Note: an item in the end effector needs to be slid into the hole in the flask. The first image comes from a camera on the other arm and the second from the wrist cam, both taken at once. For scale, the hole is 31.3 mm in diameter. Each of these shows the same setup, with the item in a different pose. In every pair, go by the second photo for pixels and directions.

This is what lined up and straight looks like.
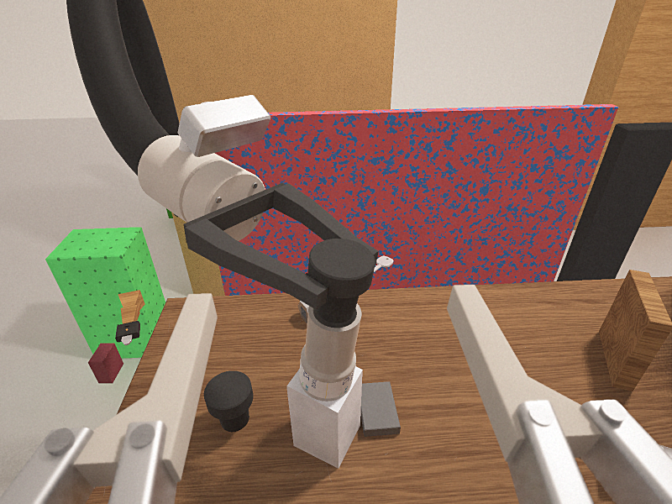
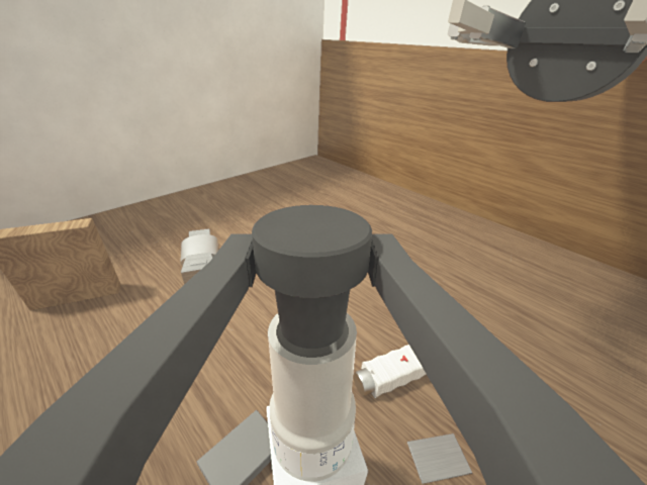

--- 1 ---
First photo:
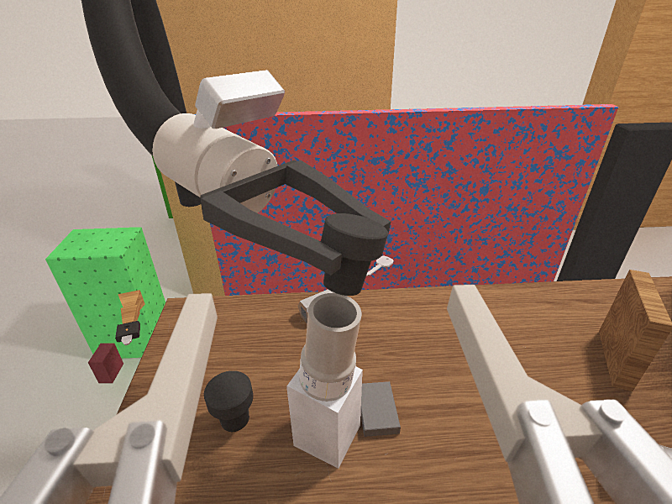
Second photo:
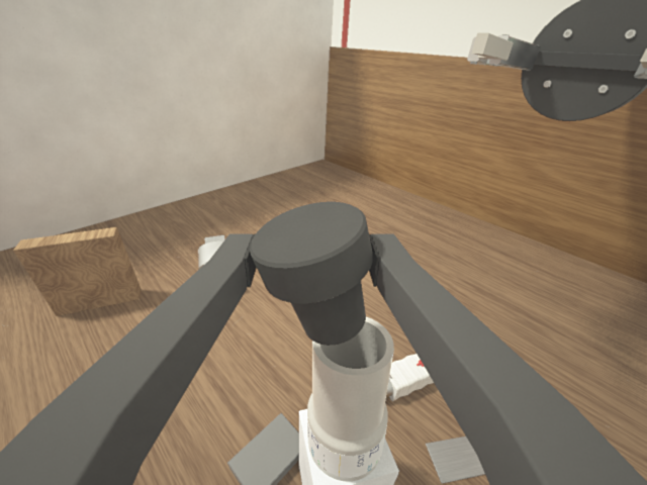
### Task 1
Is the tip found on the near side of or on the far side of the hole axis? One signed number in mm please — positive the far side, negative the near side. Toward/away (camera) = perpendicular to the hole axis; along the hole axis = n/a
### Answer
-4.5
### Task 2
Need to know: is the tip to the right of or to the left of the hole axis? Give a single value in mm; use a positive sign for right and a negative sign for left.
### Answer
-8.9
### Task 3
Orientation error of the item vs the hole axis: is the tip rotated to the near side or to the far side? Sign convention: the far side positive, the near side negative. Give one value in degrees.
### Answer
6
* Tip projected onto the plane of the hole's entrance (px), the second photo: (333, 346)
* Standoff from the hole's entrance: 16.5 mm

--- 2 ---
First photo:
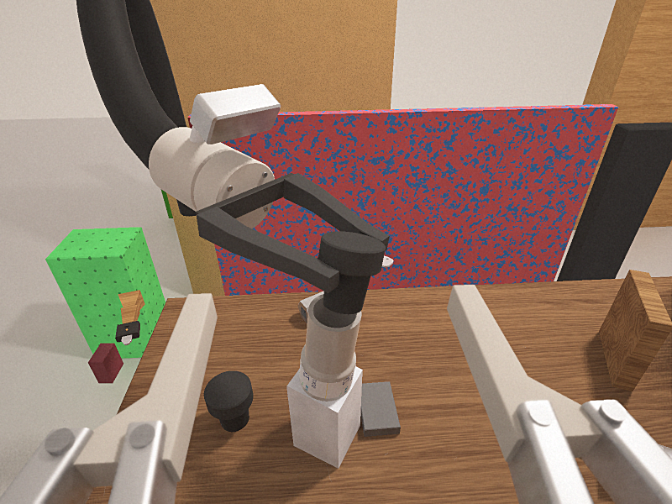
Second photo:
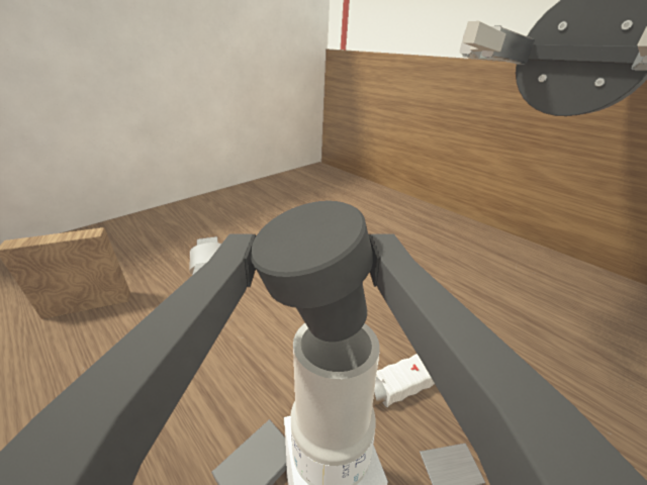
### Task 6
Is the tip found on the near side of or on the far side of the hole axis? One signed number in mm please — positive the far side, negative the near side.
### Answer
5.7
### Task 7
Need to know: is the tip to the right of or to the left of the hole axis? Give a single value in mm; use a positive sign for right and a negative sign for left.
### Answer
-0.3
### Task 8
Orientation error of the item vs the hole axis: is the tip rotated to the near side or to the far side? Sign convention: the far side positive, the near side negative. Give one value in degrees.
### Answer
11
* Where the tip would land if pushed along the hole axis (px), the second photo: (336, 333)
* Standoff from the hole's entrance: 10.8 mm

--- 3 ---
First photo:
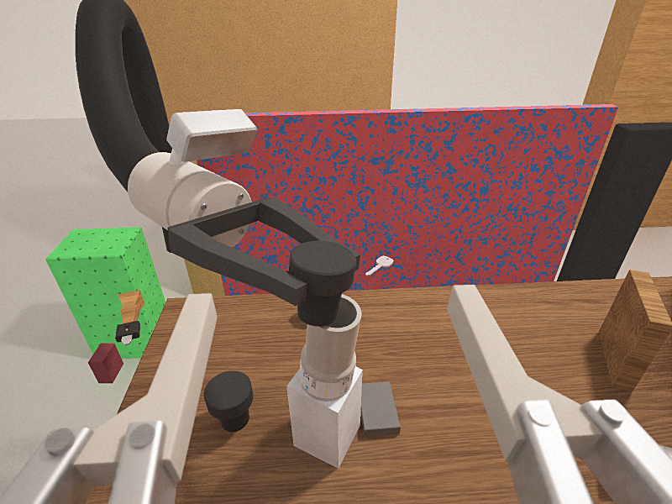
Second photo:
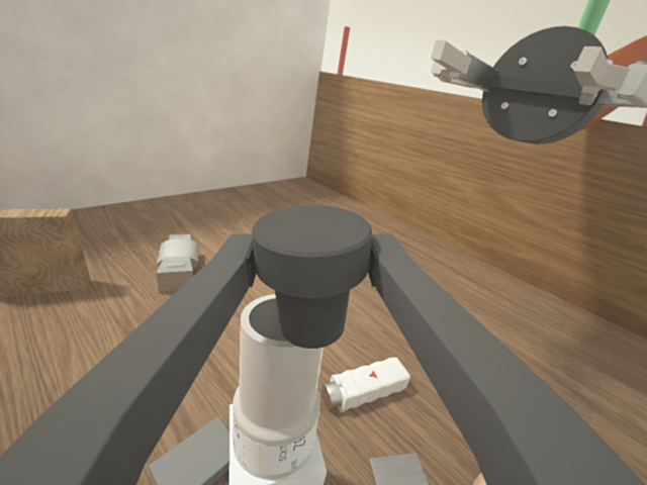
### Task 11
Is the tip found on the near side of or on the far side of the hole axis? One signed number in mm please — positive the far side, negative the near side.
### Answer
-5.7
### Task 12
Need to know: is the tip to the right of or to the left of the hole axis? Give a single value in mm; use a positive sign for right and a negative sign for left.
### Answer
12.3
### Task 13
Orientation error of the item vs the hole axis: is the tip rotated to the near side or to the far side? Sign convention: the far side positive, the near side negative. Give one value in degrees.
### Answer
5
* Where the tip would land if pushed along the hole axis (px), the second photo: (312, 327)
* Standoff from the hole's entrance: 2.0 mm

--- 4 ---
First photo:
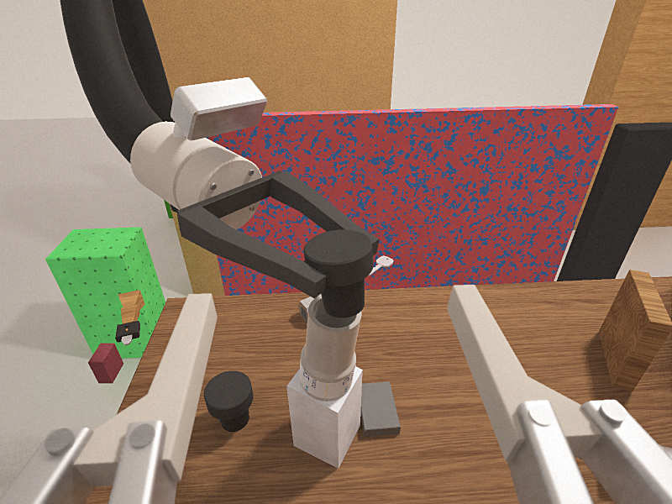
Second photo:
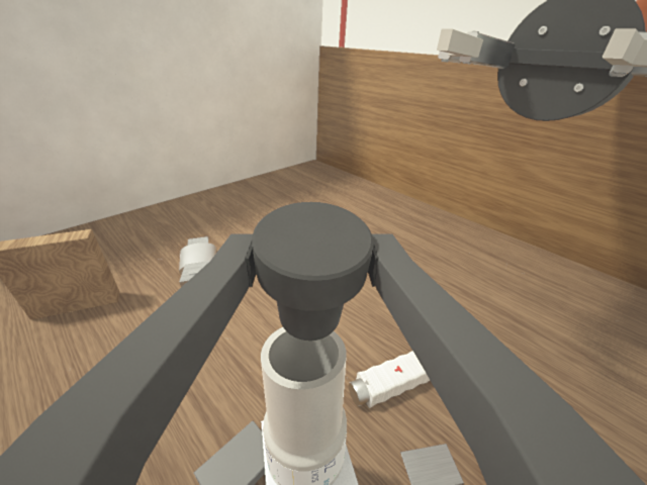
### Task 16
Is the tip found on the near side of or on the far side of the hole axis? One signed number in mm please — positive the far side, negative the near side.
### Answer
8.5
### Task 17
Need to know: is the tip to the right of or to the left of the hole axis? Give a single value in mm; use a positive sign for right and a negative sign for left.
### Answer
2.9
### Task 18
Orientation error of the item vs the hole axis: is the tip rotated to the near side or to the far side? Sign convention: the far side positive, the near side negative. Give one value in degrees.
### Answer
13
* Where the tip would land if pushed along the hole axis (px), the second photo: (310, 337)
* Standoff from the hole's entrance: 14.5 mm
